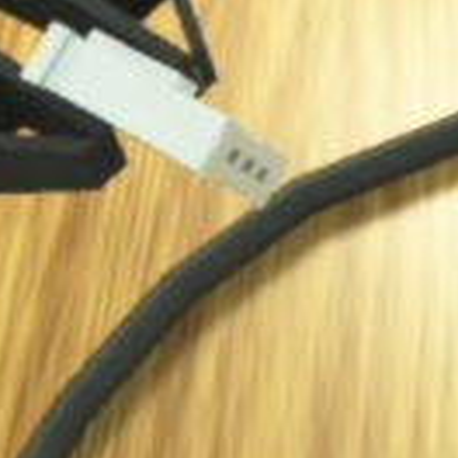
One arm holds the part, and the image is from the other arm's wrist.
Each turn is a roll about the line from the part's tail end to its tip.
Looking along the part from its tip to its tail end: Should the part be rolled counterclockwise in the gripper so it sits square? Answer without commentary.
No
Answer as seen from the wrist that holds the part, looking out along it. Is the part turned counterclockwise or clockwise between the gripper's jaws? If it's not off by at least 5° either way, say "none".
Clockwise
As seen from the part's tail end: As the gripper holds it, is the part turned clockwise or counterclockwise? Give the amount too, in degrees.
Clockwise, 23.9°
